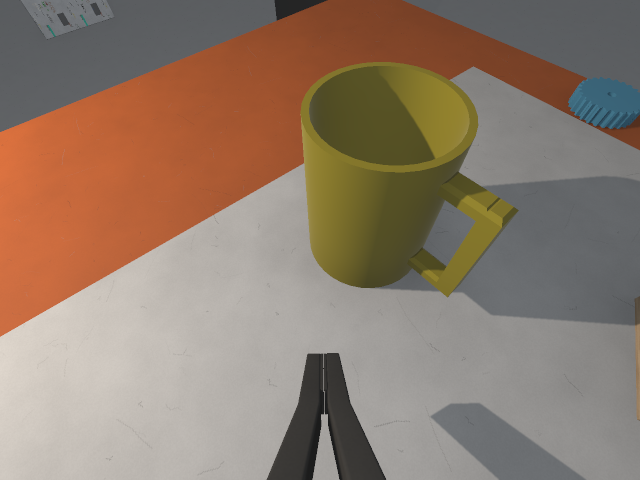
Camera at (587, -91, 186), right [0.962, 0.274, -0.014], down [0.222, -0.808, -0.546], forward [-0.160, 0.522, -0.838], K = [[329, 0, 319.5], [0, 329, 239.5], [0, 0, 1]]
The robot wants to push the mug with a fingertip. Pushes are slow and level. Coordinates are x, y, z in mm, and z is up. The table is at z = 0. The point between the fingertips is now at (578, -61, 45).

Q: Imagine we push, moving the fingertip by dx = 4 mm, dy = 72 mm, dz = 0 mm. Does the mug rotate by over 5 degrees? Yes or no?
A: No
